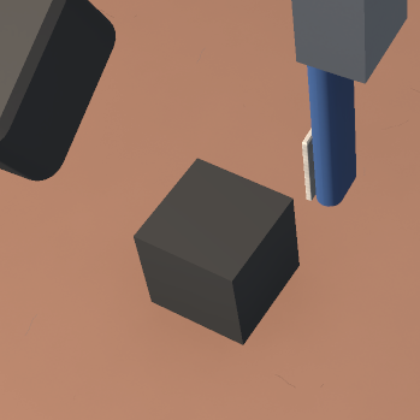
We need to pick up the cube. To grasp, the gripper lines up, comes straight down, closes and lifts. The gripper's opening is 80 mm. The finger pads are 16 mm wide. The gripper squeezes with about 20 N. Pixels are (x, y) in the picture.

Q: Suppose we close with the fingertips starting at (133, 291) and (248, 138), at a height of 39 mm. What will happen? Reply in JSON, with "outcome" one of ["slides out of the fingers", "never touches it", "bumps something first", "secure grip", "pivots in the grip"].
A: {"outcome": "secure grip"}
